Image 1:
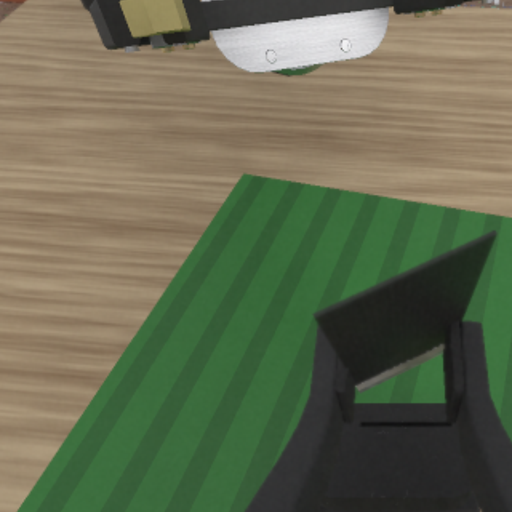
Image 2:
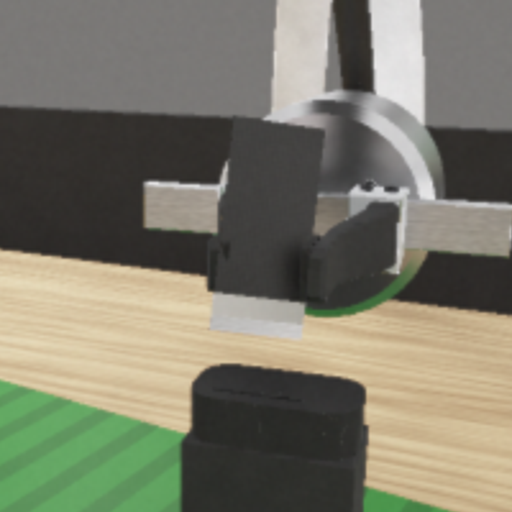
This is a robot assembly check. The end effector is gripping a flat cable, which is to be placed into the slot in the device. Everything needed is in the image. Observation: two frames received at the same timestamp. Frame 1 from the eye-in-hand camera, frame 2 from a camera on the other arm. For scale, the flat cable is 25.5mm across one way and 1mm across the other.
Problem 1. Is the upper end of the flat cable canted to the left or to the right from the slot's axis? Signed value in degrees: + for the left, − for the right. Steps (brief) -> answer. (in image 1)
Leading end at [405, 369]
50 mm back along its center line: [406, 295]
If it were straight, that would be at [408, 205]
The difference has a component of 0.1 px to the left
At about 6.72 px/mm, that's 0.1 / 6.72 = 0.0 mm
Its upper end leans asin(0.0 / 50) = 0° that way
So: 0
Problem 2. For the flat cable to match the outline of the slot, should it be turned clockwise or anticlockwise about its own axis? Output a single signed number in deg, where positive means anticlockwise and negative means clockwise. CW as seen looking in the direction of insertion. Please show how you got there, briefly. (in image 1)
Across its leading end, its midline runs from [359, 391] to [450, 347]
Matched to the slot, that would run from [355, 369] to [455, 369]
So it's rolled about 26° anticlockwise
So: -26
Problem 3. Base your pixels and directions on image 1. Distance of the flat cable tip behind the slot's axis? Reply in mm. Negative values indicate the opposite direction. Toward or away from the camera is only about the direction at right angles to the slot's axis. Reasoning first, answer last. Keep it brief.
Image 1: leading end at [405, 369], slot at [406, 424]
Image 2: leading end at [255, 334], slot at [257, 394]
Let g be the gap along the axis, d the offset away from image 1's camera, and s the offset to the right in image 1
s ≈ -0.6 mm
In image 1 it looks 13.6 mm out along the axis: 0.4 g + 0.92 d + 0.01 s = 13.6
In image 2 it looks 16.1 mm out along the axis: 0.91 g - 0.39 d + 0.11 s = 16.1
Solving: g = 20.3 mm, d = 6.0 mm
So: 6.0
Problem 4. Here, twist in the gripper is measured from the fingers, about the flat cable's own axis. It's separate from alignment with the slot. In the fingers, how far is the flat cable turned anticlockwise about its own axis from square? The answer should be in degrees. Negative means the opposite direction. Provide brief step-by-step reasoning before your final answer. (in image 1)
Across its leading end, its midline runs from [359, 391] to [450, 347]
Square in the fingers, that would run from [355, 369] to [455, 369]
So it's rolled about 26° anticlockwise
So: 26
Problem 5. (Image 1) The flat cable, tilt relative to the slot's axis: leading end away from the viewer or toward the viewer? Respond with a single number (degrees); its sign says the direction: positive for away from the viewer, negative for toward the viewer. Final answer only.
19
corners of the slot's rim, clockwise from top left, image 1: [360, 421], [452, 421], [452, 426], [360, 426]
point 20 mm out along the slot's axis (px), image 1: [407, 390]
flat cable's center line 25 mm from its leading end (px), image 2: [266, 243]
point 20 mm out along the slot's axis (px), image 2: [259, 328]
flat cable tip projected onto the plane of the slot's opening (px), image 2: [253, 403]
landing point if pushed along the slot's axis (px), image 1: [404, 405]
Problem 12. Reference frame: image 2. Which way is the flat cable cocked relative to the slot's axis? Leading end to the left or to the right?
left
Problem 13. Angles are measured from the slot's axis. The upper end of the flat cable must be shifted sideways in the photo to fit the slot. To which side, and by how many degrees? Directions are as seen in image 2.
Left, 5°
